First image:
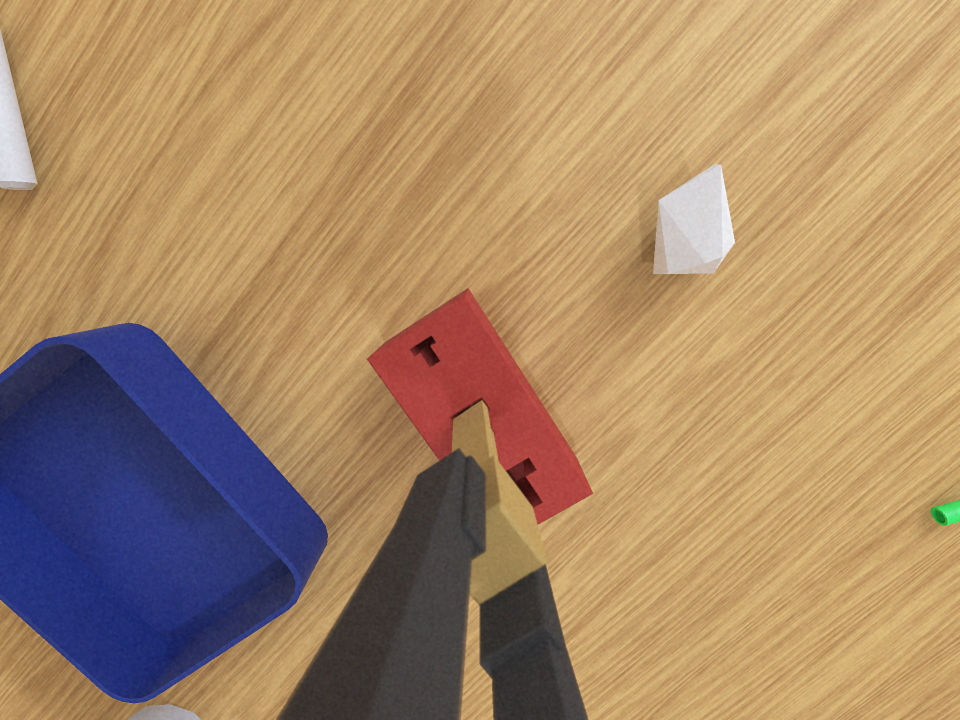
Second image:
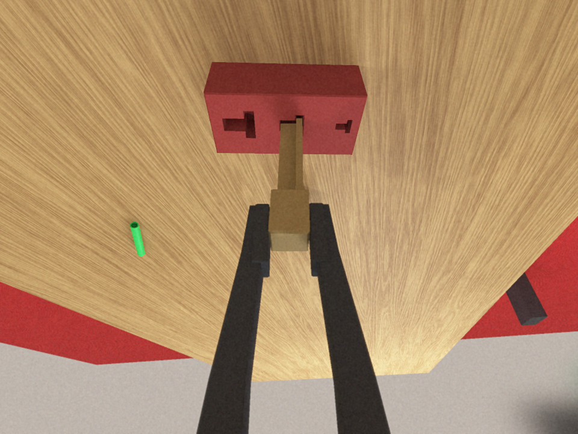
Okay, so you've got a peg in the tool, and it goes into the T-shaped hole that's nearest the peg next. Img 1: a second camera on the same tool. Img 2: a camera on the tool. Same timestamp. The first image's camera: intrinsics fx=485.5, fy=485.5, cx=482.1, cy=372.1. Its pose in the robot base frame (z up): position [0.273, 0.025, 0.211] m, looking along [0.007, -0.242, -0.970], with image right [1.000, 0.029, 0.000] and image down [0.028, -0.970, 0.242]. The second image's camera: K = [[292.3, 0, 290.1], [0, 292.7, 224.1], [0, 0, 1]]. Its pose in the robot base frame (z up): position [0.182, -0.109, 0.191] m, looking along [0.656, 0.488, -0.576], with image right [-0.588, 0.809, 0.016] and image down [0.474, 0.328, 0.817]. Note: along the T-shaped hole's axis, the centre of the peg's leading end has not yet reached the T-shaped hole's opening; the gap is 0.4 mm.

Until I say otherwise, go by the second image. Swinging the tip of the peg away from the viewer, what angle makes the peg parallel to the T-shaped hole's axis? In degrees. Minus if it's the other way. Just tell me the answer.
2
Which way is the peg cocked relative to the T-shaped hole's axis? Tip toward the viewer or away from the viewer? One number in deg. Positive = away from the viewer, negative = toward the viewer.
-2
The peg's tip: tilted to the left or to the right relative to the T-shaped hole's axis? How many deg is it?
Right, 2°
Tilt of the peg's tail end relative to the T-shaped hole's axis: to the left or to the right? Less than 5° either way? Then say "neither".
neither
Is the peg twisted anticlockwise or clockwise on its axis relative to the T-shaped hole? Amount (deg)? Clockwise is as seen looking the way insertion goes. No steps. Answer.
Anticlockwise, 2°
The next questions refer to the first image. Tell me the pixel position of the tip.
(477, 423)
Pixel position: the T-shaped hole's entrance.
(475, 423)
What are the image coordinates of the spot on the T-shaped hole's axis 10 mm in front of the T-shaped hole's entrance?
(475, 433)
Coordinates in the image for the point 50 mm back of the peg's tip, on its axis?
(483, 485)
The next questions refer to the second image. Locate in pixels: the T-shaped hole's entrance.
(291, 125)
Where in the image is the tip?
(291, 127)
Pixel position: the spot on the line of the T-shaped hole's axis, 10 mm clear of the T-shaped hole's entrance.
(291, 136)
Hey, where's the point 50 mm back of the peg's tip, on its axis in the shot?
(290, 188)
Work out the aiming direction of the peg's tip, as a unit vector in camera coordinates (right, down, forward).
[0.01, -0.83, 0.55]
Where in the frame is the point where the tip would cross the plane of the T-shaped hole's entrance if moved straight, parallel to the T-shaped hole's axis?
(291, 126)
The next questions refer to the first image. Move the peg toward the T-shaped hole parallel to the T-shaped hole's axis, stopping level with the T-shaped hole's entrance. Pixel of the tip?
(477, 422)
